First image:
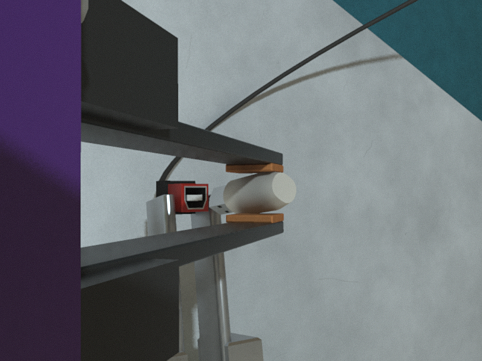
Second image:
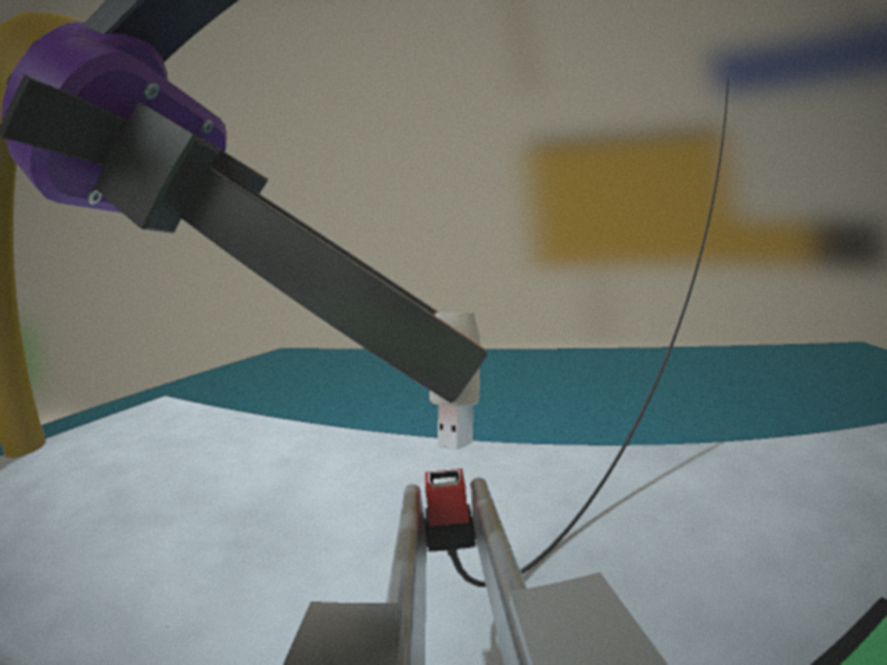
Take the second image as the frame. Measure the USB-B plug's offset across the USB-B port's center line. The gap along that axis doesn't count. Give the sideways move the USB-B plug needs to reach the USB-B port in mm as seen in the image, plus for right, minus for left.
-3.4 mm

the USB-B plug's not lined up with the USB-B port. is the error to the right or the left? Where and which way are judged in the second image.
to the right

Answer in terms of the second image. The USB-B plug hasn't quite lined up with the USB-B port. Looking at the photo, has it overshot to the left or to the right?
It has overshot to the right.

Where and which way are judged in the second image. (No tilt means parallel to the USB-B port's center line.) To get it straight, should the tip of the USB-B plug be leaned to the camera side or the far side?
Lean it 8° to the far side.

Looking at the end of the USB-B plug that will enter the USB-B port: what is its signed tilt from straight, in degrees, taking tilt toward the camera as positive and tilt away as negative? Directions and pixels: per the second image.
8°

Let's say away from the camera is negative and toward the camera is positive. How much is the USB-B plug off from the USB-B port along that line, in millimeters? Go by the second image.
+1.6 mm

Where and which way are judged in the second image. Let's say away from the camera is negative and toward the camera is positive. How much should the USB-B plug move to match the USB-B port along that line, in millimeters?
-1.6 mm

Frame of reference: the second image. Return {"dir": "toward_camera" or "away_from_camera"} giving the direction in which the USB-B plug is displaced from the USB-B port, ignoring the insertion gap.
{"dir": "toward_camera"}

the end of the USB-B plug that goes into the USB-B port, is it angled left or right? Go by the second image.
left

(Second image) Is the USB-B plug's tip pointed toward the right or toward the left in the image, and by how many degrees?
Toward the left, 6°
